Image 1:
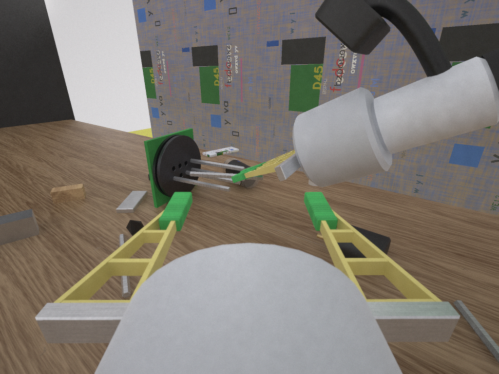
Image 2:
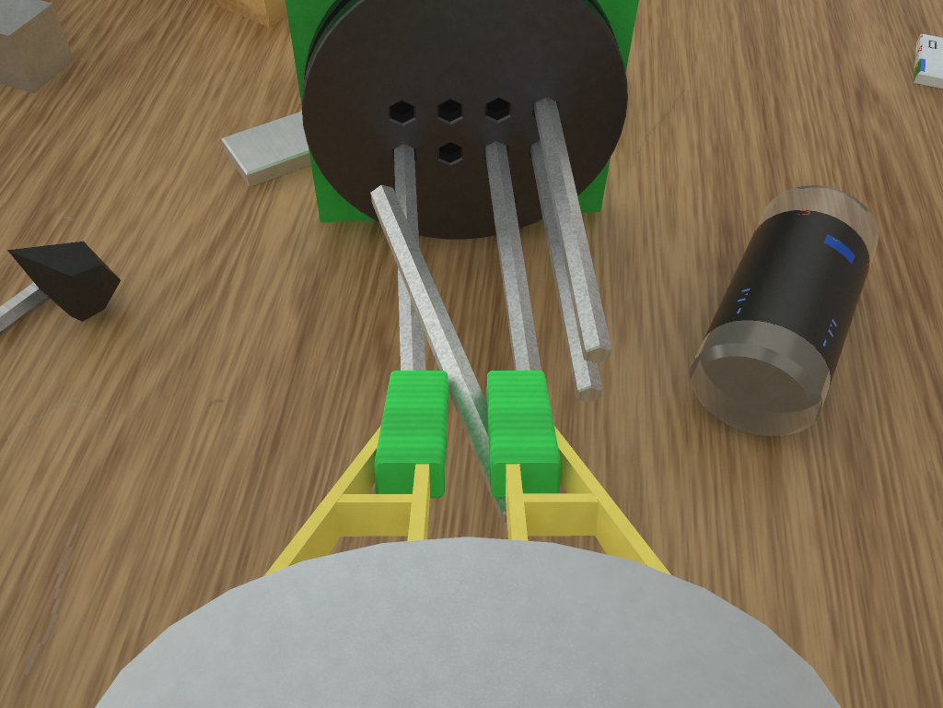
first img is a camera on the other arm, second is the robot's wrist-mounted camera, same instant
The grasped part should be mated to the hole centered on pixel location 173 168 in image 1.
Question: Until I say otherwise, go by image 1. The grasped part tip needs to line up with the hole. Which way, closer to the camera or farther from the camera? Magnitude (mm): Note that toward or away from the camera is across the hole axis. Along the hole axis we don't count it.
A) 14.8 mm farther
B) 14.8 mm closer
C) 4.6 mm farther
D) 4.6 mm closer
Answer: C
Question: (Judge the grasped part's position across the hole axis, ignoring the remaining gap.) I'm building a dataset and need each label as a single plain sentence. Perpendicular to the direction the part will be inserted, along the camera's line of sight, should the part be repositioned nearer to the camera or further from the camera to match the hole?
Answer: It should be repositioned further from the camera.
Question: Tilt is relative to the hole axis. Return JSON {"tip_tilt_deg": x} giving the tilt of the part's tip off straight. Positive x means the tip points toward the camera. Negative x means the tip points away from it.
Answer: {"tip_tilt_deg": 12.8}
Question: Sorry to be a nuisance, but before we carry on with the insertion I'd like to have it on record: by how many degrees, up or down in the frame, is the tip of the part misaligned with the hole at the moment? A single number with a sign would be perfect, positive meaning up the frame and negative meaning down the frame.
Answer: -7.0°
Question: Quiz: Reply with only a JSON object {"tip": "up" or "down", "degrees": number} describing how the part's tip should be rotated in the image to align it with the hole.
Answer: {"tip": "up", "degrees": 7.0}
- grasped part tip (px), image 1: (190, 173)
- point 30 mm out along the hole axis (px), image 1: (194, 172)
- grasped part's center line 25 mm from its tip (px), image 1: (211, 175)
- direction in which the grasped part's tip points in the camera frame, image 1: [-0.98, -0.06, 0.19]
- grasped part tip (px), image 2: (381, 194)
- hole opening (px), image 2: (402, 113)
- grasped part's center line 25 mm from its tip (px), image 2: (414, 271)
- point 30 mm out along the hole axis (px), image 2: (405, 197)
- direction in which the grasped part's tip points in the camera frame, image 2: [-0.32, -0.73, 0.60]
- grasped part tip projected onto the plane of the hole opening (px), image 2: (380, 114)
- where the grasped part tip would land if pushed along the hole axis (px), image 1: (171, 170)
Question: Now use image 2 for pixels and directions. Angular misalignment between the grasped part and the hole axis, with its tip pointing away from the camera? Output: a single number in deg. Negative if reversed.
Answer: +1.5
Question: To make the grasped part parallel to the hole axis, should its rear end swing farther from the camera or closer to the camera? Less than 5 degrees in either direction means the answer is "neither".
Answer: neither
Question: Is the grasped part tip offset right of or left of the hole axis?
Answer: left
